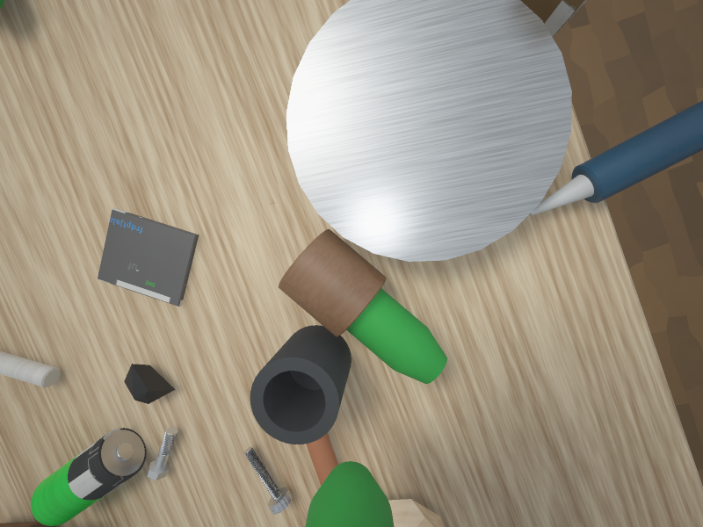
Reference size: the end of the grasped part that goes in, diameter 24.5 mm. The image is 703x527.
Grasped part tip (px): (350, 484)
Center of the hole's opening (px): (294, 401)
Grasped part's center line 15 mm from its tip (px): (349, 519)
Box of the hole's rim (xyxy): [263, 370, 325, 431]
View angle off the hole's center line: 32°
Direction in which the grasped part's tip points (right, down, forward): [0.00, 0.00, 1.00]
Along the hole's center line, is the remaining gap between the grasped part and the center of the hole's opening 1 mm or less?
No
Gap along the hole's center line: 19 mm
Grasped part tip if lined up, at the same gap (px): (278, 430)
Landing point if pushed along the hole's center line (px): (355, 447)
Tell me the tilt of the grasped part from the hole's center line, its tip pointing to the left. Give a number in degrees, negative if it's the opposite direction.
4
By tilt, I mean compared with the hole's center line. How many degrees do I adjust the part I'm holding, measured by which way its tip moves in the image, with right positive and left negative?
4°
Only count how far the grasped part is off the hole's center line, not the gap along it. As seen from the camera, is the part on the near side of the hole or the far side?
far
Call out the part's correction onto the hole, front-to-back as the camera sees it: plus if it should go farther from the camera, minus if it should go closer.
-9 mm
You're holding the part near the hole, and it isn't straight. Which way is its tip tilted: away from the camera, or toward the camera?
away
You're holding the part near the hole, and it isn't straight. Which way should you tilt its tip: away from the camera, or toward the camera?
toward
